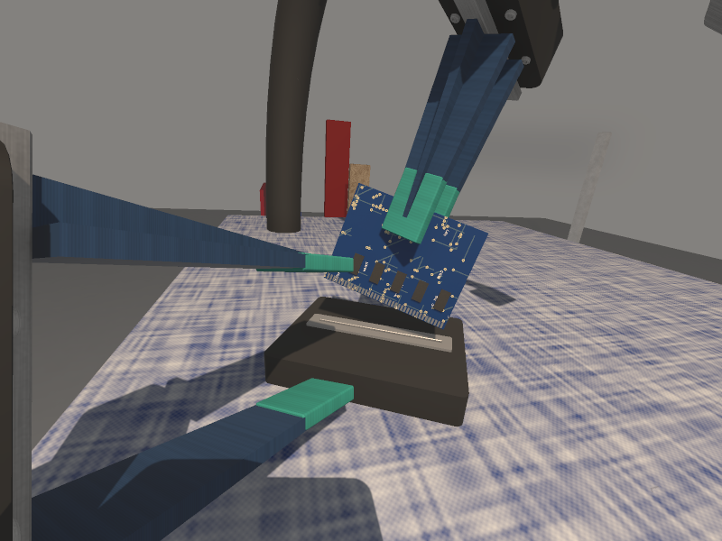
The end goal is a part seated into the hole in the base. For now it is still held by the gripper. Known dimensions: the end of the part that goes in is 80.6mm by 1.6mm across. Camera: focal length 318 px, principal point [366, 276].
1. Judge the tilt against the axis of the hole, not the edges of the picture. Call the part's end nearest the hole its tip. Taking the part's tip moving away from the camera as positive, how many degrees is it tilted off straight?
-8.8°
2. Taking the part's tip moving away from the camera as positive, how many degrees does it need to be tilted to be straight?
8.8°
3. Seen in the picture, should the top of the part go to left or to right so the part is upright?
left
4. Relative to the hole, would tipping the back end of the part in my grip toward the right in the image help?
No
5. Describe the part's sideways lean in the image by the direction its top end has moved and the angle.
Right, 16.9°
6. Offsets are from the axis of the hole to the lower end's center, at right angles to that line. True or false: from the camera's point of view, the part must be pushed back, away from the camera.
True
